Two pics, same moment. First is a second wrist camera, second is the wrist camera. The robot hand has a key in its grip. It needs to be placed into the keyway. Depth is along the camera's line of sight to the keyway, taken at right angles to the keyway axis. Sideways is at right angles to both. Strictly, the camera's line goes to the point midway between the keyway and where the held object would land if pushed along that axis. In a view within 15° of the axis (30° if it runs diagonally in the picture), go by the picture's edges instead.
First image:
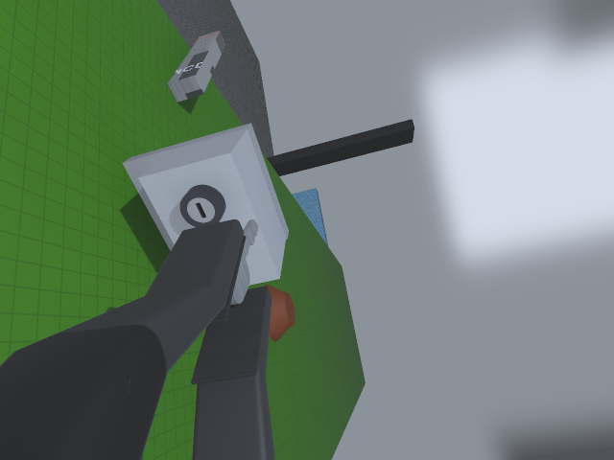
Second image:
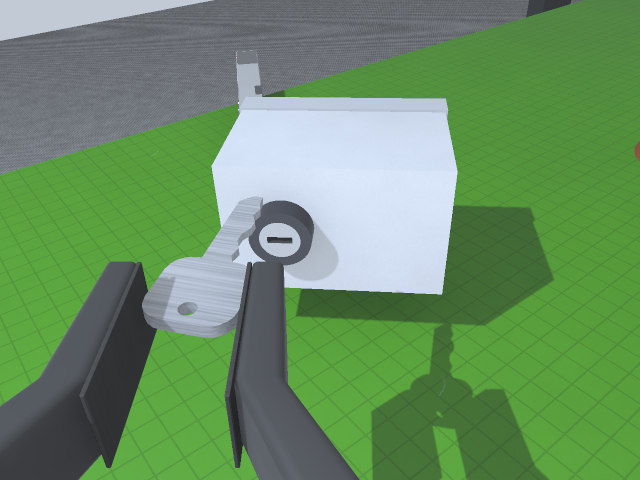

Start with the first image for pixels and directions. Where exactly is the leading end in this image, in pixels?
x=255, y=226
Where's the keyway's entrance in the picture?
x=201, y=210
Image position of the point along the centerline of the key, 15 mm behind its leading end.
x=247, y=240
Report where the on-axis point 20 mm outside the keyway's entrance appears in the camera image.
x=188, y=229
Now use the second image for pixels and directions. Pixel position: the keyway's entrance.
x=279, y=240
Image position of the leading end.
x=258, y=200
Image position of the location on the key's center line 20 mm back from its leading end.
x=231, y=244
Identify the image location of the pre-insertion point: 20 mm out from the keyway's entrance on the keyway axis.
x=269, y=277
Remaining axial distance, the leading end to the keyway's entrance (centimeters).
2.96 cm
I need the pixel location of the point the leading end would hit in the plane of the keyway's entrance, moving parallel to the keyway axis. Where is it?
x=276, y=149
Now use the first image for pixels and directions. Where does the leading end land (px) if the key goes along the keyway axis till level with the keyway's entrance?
x=264, y=197
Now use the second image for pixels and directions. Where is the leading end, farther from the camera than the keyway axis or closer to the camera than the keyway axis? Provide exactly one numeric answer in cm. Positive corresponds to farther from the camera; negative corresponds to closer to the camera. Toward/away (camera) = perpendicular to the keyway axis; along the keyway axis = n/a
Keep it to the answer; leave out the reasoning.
-3.27
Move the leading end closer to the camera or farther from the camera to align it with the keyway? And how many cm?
3.27 cm farther
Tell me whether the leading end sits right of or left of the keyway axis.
Left
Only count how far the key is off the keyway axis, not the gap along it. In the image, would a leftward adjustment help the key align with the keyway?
No
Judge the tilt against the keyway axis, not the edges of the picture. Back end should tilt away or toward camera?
toward
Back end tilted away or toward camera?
away
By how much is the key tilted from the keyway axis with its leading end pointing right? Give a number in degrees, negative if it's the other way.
7
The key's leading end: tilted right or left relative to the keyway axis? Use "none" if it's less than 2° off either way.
Right
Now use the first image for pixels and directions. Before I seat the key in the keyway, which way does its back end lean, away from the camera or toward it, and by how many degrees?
Toward the camera, by 5 degrees.
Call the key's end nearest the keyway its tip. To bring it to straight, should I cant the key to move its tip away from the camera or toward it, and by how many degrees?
Tip toward the camera, 5°
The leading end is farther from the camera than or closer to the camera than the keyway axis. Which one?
Closer
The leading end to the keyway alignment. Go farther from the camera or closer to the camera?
Farther
